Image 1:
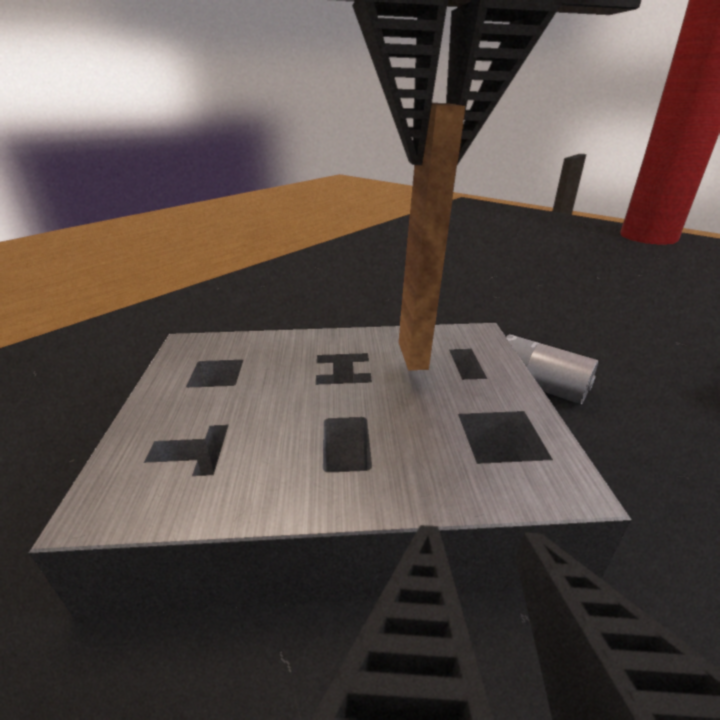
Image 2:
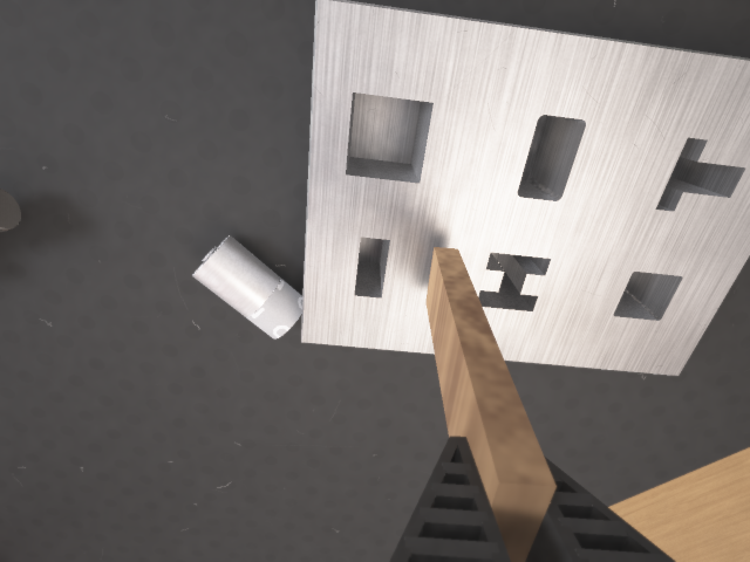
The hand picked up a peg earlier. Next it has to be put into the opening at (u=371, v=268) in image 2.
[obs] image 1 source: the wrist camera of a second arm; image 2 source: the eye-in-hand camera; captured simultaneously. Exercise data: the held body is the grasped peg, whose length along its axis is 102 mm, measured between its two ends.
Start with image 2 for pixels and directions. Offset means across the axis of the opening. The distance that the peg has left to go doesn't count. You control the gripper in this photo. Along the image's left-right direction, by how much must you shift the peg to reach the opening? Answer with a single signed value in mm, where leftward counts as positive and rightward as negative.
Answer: +27.6 mm

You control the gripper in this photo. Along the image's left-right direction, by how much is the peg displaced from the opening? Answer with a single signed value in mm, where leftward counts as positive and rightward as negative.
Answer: -27.6 mm

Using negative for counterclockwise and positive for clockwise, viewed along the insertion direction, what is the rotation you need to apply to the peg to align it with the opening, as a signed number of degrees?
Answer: +3°

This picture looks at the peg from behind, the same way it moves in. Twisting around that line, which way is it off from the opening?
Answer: Counterclockwise.

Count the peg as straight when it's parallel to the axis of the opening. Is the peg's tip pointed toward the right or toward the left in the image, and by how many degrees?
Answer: Toward the right, 2°
